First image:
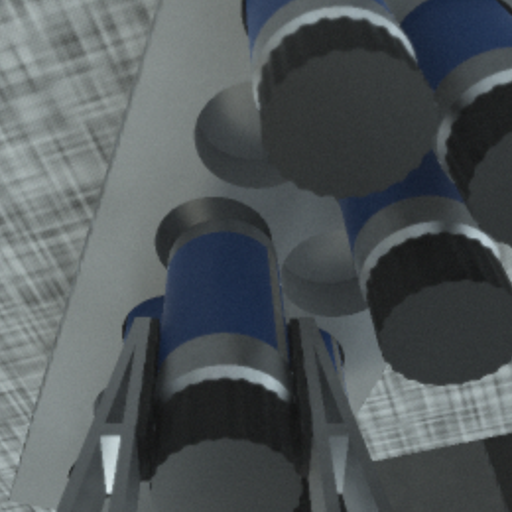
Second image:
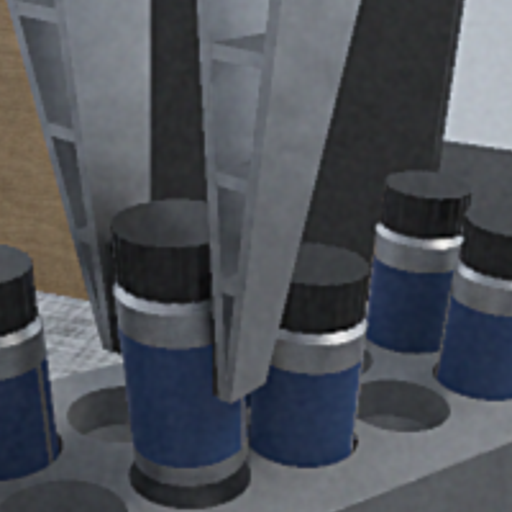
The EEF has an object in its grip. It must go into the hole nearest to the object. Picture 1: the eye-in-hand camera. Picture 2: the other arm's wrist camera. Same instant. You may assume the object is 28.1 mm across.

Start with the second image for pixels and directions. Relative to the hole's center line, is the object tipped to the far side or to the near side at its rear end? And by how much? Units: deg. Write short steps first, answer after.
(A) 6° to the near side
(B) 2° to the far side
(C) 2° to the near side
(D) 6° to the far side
If it were straight, the object would be seen about 57° from end-on
It's seen about 55° from end-on
Its rear end leans 57 - 55 = 2° to the near side, so its leading end points to the far side
=> C
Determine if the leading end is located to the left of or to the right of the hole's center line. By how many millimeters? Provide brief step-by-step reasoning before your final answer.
Leading end at (191,459), hole at (190,473)
Gap along the axis ≈ 1.7 mm
Pushed straight in, it lands at (191,465)
Its miss has a component of 1.1 px right
Scale that way ≈ 4.0 px/mm
Offset = 1.1 / 4.0 = 0.3 mm
=> right, 0.3 mm
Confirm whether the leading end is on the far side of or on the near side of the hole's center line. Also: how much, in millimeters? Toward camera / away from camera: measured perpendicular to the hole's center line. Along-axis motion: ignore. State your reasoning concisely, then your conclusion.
The second image: leading end at (191,459), hole at (190,473)
The first image: leading end at (223,258), hole at (213,243)
Let g be the gap along the axis, d the offset away from the second image's camera, and s the offset to the right in the second image
s ≈ 0.3 mm
In the second image it looks 3.7 mm out along the axis: 0.83 g + 0.55 d = 3.7
In the first image it looks 2.6 mm across the axis (right is positive): 0.68 d - 0.74 s = 2.6
Solving: g = 1.7 mm, d = 4.1 mm
=> far side, 4.1 mm
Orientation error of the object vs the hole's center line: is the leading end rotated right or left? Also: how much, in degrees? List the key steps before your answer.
Leading end at (191,459)
50 mm back along its center line: (177,267)
If it were straight, that would be at (188,264)
The difference has a component of 10.9 px left
At about 4.65 px/mm, that's 10.9 / 4.65 = 2.3 mm
Its rear end leans asin(2.3 / 50) = 3° that way, so its leading end points right
=> right, 3°
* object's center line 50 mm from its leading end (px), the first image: (225,439)
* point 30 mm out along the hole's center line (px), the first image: (211,341)
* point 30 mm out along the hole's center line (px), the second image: (188,364)
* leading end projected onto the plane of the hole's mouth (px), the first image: (223,253)
